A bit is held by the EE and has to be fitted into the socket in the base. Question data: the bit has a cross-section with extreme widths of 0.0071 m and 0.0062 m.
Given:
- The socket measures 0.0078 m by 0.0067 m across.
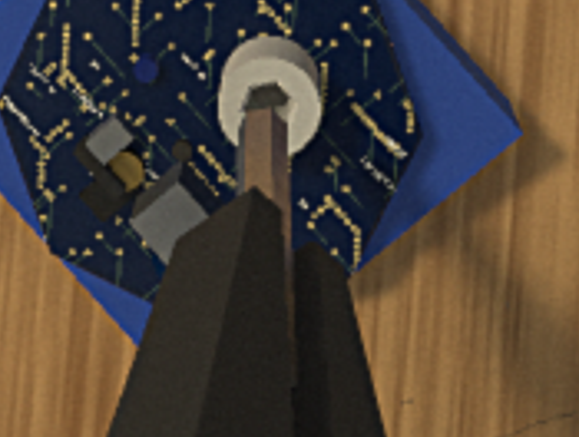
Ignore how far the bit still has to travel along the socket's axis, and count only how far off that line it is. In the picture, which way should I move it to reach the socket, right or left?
right

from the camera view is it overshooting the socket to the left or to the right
to the left

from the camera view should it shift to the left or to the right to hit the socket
to the right

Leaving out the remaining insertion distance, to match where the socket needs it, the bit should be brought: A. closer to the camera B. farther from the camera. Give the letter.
B

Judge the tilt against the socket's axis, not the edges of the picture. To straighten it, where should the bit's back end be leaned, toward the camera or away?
It should be leaned toward the camera.
